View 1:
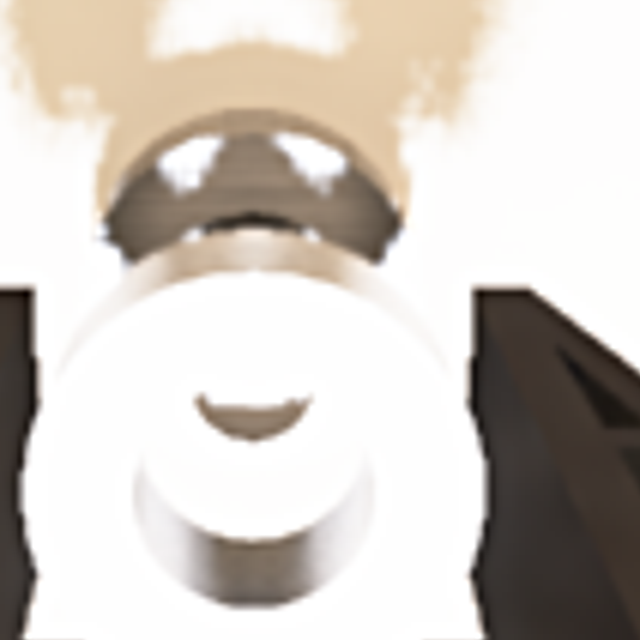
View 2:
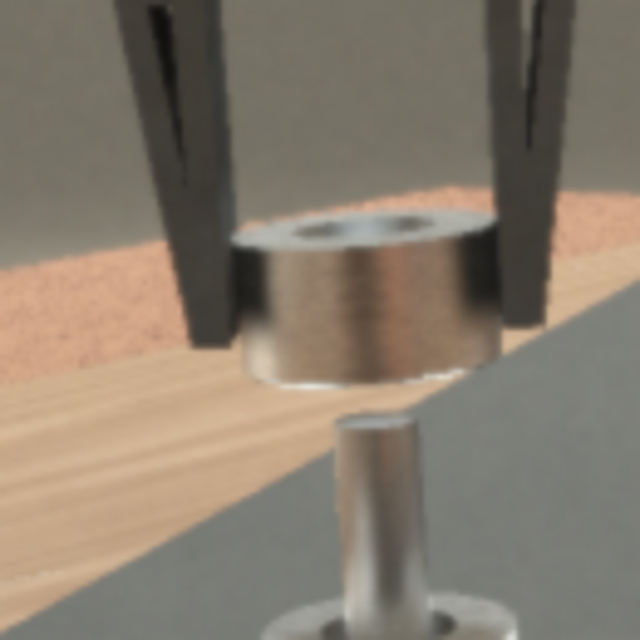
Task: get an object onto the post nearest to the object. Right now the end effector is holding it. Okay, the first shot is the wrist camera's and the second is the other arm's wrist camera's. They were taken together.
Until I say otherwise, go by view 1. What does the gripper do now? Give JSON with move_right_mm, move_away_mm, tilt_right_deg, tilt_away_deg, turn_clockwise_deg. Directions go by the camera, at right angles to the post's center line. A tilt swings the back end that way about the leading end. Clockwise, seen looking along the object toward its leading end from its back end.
{"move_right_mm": 0.0, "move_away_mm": -1.3, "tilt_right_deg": 0, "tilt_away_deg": 0, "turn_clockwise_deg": 0}
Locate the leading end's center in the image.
[253, 429]
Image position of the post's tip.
[252, 382]
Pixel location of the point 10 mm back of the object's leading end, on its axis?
[253, 491]
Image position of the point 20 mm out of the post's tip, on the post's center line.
[253, 503]
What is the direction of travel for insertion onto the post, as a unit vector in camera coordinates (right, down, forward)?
[0.00, -0.24, 0.97]
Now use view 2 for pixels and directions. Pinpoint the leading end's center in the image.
[372, 361]
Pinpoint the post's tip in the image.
[375, 419]
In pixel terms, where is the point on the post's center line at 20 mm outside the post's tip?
[359, 171]
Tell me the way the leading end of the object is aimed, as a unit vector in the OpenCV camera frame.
[0.08, 0.95, 0.30]
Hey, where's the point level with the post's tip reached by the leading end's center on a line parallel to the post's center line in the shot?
[375, 416]
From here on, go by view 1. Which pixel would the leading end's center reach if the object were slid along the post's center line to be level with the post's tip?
[252, 405]
